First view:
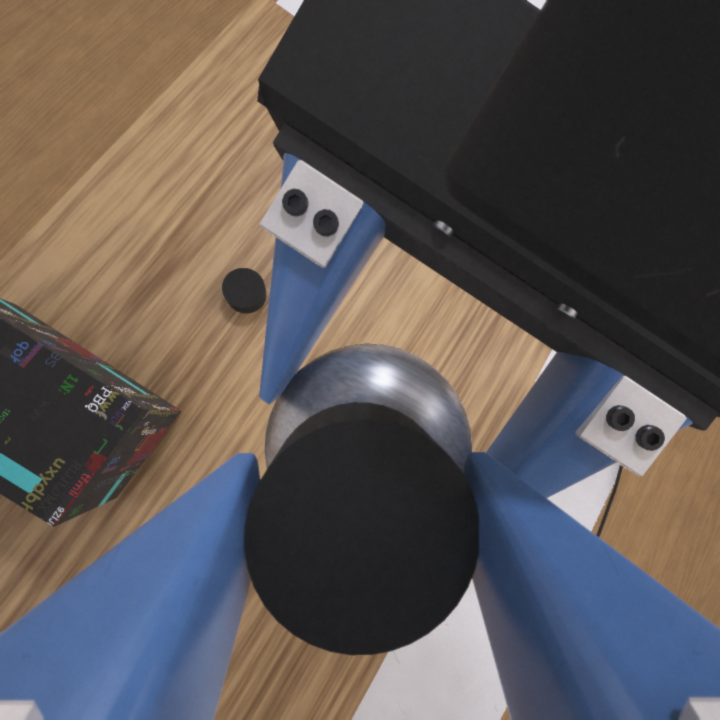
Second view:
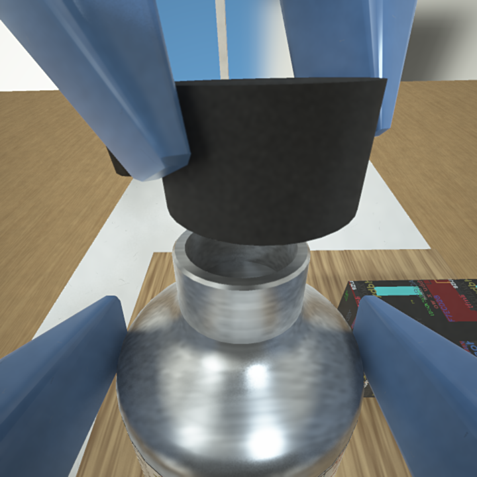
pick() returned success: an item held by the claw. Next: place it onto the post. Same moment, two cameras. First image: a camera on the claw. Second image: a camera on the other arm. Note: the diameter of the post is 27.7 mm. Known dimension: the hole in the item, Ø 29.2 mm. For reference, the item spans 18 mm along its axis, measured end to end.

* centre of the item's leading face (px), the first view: (359, 491)
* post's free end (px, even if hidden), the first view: (370, 484)
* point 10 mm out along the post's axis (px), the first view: (372, 503)
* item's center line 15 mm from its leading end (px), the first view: (362, 526)
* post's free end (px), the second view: (241, 242)
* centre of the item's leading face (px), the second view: (260, 196)
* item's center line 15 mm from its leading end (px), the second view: (261, 105)
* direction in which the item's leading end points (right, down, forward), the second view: [0.02, 0.86, 0.52]
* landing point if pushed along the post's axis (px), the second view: (258, 244)
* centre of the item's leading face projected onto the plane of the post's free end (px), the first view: (359, 473)
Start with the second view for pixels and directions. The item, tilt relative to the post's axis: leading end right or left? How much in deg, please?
right, 1.5°
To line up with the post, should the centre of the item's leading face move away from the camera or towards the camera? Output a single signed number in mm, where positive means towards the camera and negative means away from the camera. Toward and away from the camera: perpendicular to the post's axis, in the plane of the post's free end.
-0.5
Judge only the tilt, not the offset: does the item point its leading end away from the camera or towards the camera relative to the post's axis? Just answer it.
away
